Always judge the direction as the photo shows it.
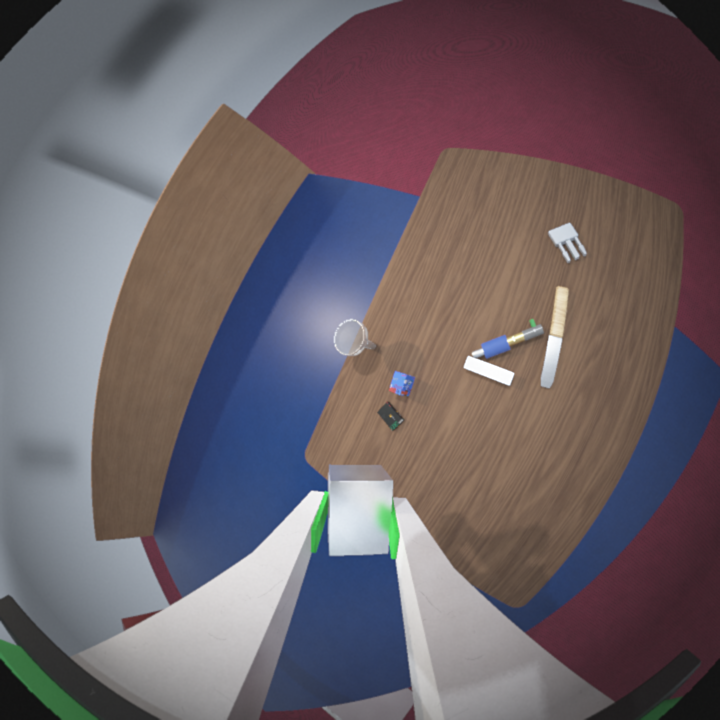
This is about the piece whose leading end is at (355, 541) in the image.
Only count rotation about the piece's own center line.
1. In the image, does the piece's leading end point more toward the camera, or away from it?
Away

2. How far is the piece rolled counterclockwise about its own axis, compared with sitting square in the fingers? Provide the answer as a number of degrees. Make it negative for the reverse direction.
8

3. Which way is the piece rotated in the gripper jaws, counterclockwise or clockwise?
Counterclockwise
